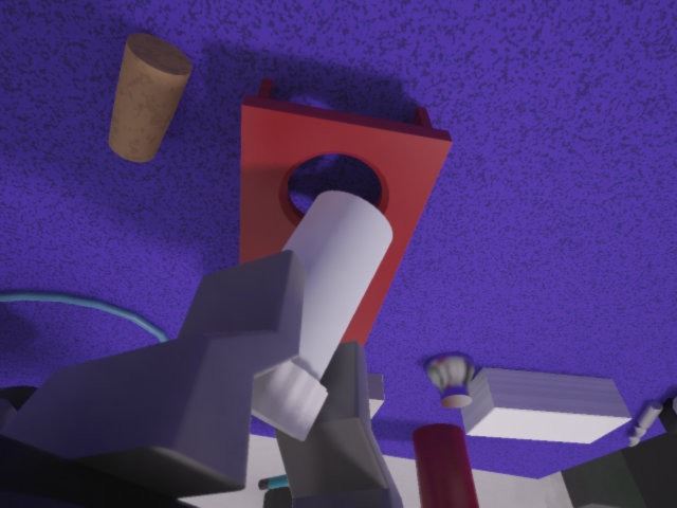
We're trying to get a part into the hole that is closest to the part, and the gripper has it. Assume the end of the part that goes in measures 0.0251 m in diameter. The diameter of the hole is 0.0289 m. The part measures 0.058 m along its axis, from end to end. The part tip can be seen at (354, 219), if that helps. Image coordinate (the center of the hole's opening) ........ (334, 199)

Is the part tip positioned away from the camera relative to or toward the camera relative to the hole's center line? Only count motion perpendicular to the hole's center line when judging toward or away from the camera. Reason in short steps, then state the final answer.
Tip at (354, 219), hole at (334, 199)
Gap along the axis ≈ 5.8 mm
Pushed straight in, it lands at (353, 206)
Its miss has a component of 7.5 px away from the camera
Scale that way ≈ 2.63 px/mm
Offset = 7.5 / 2.63 = 2.9 mm
Answer: Away
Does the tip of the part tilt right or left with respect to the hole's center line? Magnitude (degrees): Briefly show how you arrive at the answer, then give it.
Tip at (354, 219)
50 mm back along its center line: (263, 374)
If it were straight, that would be at (360, 378)
The difference has a component of 102.0 px left
At about 4.5 px/mm, that's 102.0 / 4.5 = 22.7 mm
Its tail end leans asin(22.7 / 50) = 27° that way, so its tip points right
Answer: Right, 27°
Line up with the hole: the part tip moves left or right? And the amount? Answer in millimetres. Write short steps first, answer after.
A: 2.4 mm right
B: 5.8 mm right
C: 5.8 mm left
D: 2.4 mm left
Tip at (354, 219), hole at (334, 199)
Gap along the axis ≈ 5.8 mm
Pushed straight in, it lands at (353, 206)
Its miss has a component of 19.4 px right
Scale that way ≈ 3.33 px/mm
Offset = 19.4 / 3.33 = 5.8 mm
Answer: C
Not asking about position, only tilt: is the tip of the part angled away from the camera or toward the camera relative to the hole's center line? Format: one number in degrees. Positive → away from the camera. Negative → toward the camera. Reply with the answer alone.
-14
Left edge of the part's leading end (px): (320, 205)
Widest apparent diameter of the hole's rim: 97 px
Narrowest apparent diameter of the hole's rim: 77 px
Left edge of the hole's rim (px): (285, 200)
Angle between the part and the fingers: 30°
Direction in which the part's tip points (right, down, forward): [0.45, -0.78, 0.44]
